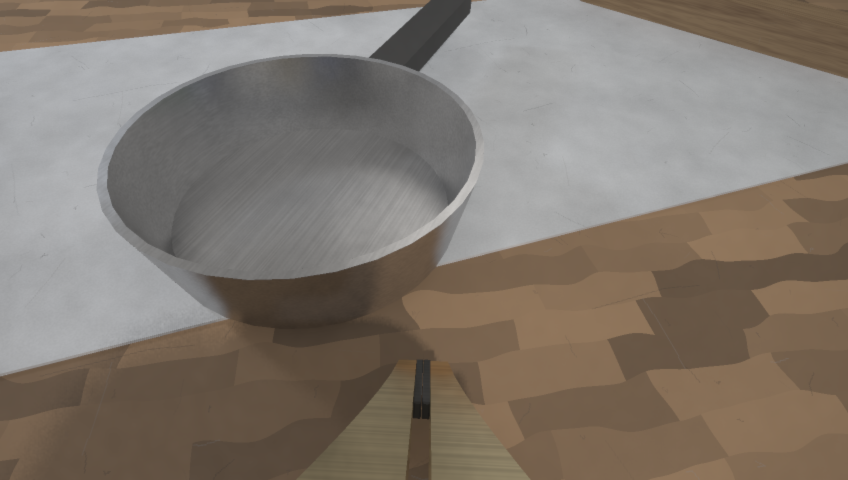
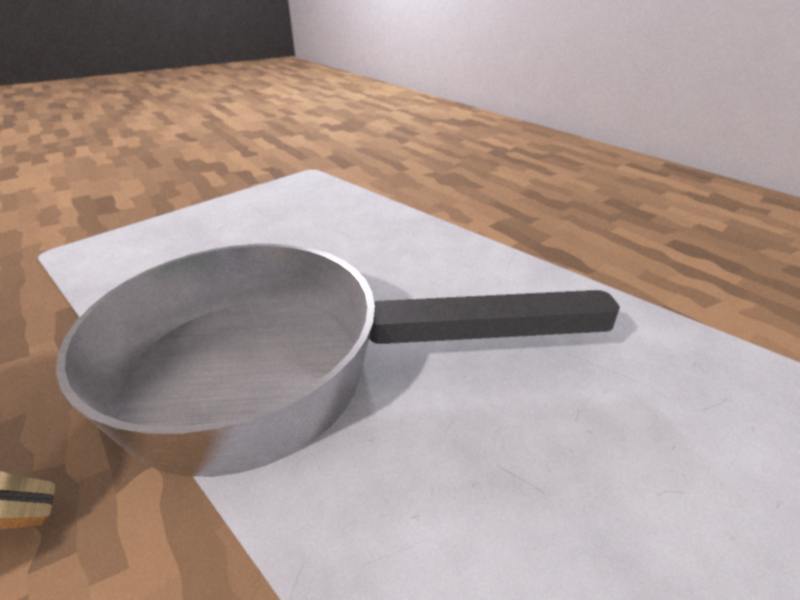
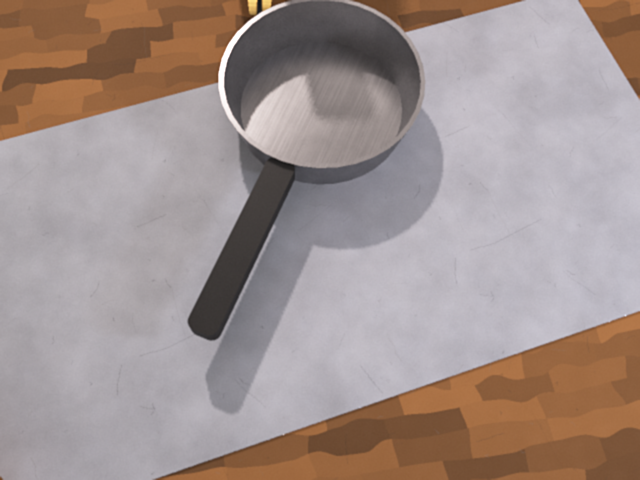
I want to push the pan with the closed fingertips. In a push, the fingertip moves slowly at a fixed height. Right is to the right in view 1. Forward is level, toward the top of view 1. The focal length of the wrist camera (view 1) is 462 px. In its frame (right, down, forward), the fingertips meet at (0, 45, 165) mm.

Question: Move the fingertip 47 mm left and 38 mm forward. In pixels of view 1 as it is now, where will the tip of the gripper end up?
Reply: (309, 280)

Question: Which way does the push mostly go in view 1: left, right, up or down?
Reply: left

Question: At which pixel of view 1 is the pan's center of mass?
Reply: (322, 175)

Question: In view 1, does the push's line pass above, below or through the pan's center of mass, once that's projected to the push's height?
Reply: Below it

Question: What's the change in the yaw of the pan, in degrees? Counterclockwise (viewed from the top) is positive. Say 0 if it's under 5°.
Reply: -12
